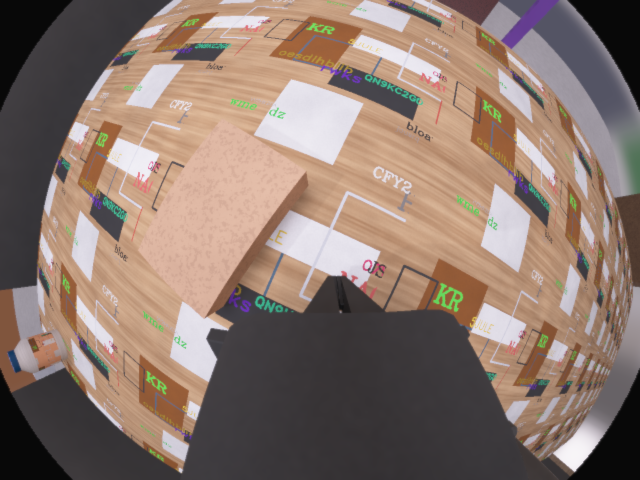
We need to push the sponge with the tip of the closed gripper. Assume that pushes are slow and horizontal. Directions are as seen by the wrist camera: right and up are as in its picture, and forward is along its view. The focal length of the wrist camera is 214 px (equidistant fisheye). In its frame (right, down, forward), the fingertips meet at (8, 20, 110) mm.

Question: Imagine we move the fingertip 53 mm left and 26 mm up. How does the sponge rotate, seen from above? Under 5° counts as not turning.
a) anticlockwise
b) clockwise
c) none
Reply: c

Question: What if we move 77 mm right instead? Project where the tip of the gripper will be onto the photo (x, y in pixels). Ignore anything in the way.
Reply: (461, 272)
